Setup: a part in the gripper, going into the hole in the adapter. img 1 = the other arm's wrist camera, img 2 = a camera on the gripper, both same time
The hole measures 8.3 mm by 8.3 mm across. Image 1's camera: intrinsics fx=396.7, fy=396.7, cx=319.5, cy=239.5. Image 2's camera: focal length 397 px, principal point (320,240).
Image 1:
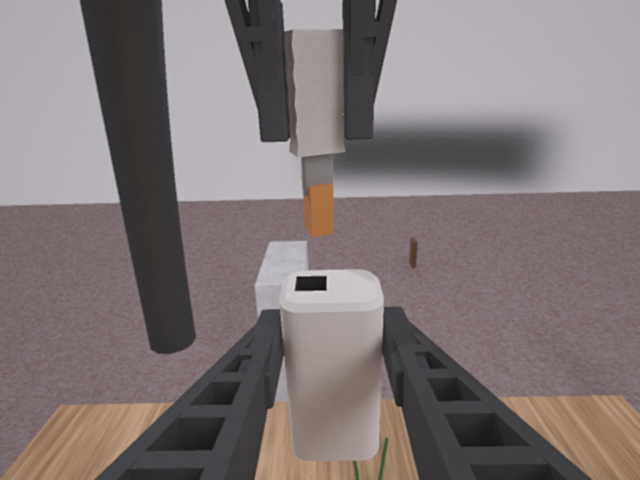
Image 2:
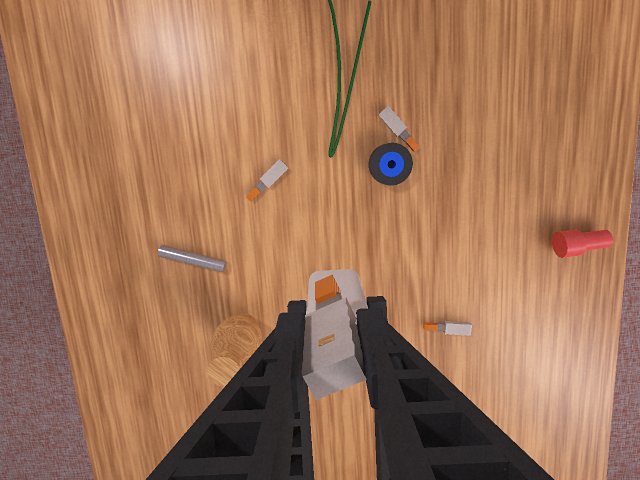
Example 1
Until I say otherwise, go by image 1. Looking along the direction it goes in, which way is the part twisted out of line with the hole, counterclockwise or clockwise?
It's twisted 21.8° counterclockwise out of line.
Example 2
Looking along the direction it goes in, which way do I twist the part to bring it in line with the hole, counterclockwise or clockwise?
Twist it 21.8° clockwise.
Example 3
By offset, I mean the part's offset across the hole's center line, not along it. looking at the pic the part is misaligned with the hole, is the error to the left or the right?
to the right
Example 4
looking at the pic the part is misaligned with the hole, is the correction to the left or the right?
to the left
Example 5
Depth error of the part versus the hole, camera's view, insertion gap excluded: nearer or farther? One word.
farther
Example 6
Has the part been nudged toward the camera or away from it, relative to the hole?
Away from it
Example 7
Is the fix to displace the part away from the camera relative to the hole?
No
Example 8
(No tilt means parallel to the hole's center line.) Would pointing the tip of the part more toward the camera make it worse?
No
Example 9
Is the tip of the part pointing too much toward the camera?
No
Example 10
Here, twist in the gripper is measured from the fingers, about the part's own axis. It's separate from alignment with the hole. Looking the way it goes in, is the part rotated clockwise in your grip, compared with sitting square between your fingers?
No
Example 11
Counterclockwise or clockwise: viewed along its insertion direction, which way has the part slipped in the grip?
It has slipped counterclockwise in the grip.
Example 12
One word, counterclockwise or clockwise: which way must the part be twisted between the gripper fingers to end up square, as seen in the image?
clockwise
